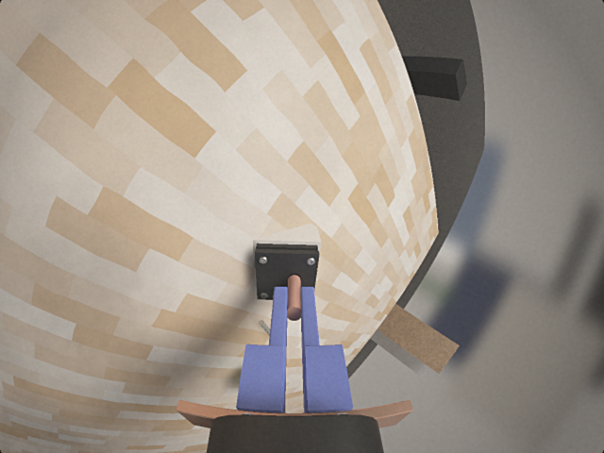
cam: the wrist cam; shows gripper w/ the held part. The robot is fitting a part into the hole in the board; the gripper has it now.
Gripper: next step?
Swing the part's back end 2.6 degrees to the right, pivoting on its tip. Roll it 2.9 degrees clockwise, as seen from its back end. Shift the part 0.7 mm toward the viewer. Then guide it straight in.
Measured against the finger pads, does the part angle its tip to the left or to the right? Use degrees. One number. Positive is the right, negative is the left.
0.0
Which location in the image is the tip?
(294,282)
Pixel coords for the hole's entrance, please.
(294,281)
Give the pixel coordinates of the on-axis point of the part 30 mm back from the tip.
(294,313)
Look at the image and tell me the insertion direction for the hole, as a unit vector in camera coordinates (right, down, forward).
[-0.07, -0.45, 0.89]
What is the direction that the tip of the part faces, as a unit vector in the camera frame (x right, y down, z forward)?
[-0.02, -0.45, 0.89]
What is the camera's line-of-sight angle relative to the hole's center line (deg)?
40.3 degrees
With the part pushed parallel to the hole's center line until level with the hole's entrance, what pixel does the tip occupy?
(294,282)
